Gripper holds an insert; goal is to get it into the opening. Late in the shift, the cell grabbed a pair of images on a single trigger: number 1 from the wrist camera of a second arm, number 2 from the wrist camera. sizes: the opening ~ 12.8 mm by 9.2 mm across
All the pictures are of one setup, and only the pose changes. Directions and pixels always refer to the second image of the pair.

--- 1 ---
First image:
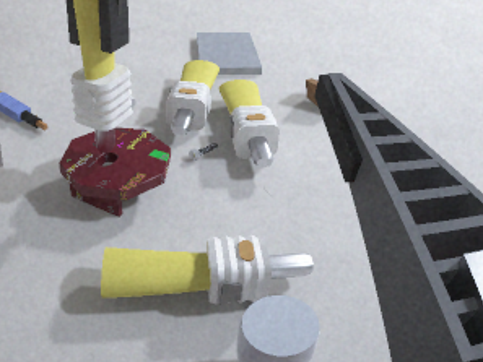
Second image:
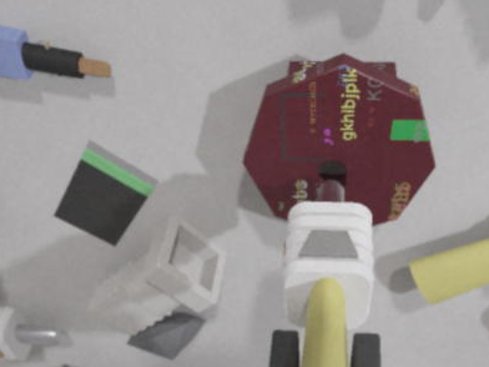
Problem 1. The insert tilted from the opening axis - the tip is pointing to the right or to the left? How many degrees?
0.0°
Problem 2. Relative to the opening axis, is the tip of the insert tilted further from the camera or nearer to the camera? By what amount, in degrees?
0.0°

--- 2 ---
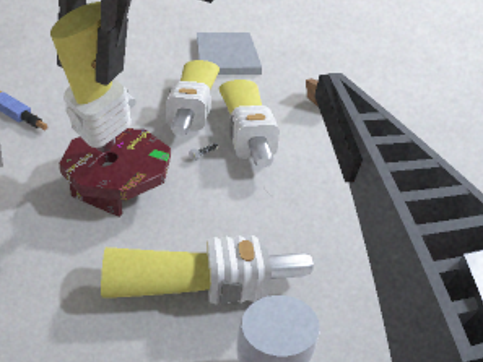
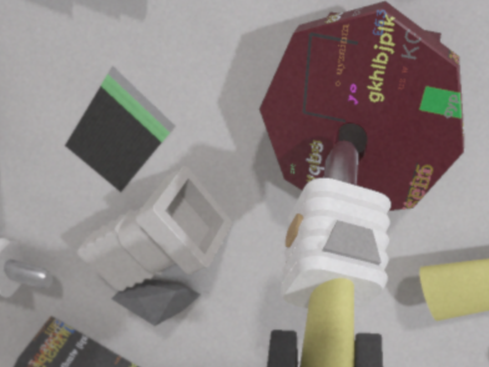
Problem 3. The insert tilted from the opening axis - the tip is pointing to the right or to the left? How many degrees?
Left, 13.0°
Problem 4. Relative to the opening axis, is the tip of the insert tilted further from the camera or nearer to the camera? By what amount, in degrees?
Nearer, 17.5°
